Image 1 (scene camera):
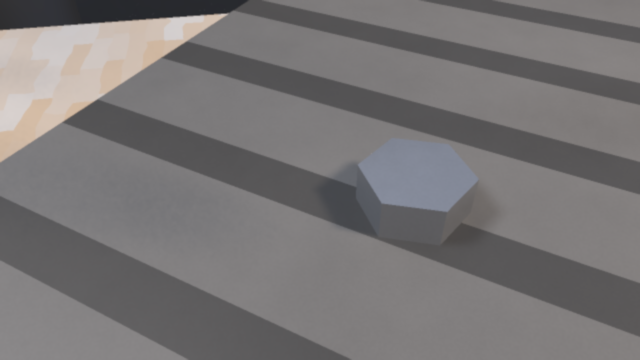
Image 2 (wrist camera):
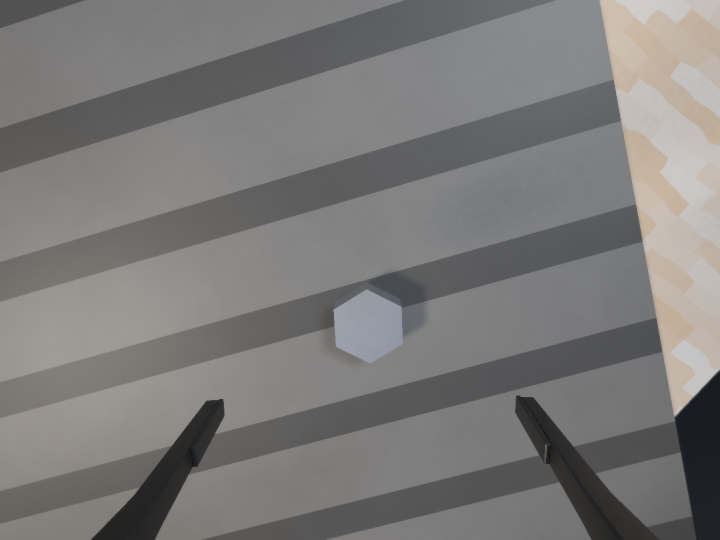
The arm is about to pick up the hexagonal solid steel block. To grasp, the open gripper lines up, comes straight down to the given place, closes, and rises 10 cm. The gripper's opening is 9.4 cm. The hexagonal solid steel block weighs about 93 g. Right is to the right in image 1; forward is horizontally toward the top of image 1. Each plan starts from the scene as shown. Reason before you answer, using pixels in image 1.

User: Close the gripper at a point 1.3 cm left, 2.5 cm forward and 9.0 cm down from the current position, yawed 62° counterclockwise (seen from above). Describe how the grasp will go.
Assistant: Open fingertips: [234, 179] and [484, 125]
Their height above the table: 0.3 cm
Way in: clear.
Between the pads: nothing. They close 0.6 cm to the side of it.
Answer: The fingers miss it, and close on air.

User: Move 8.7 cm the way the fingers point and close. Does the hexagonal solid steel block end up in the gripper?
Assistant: Open fingertips: [306, 130] and [559, 271]
Their height above the table: 0.6 cm
Way in: clear.
The fingers overlap it by 0.8 cm from their tips.
Width at the pads: 3.1 cm
Once gripped, the pads press on it head-on.
Weight: about 93 g
Center of mass: [414, 188], 0.0 cm horizontally from the middle of where it's gripped
The pads can hold that.
Answer: Yes.

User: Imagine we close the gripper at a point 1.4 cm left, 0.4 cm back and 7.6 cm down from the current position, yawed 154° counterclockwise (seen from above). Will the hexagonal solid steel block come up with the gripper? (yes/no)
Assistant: Open fingertips: [314, 93] and [461, 296]
Their height above the table: 1.7 cm
Way in: clear.
Between the pads: nothing. They close 0.3 cm short of it.
Answer: no

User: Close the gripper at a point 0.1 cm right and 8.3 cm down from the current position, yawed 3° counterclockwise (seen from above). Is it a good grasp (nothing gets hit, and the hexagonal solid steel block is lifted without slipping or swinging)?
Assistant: Open fingertips: [304, 125] and [573, 256]
Their height above the table: 1.0 cm
Way in: clear.
The fingers overlap it by 0.4 cm from their tips.
Width at the pads: 3.0 cm
Once gripped, the pads press on it head-on.
Weight: about 93 g
Center of mass: [414, 188], 0.1 cm horizontally from the middle of where it's gripped
The pads can hold that.
Answer: Yes.

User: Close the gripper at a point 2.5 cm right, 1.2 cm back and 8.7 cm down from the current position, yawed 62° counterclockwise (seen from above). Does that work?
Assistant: Open fingertips: [355, 255] and [633, 182]
Their height above the table: 0.7 cm
Way in: clear.
The fingers overlap it by 0.7 cm from their tips.
They only catch its edge, so the first finger pushes it aside.
Answer: No.

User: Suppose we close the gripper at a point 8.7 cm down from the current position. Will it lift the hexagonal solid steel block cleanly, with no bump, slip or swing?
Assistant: Open fingertips: [306, 130] and [559, 271]
Their height above the table: 0.6 cm
Way in: clear.
The fingers overlap it by 0.7 cm from their tips.
Width at the pads: 3.1 cm
Once gripped, the pads press on it head-on.
Weight: about 93 g
Center of mass: [414, 188], 0.0 cm horizontally from the middle of where it's gripped
The pads can hold that.
Answer: Yes.
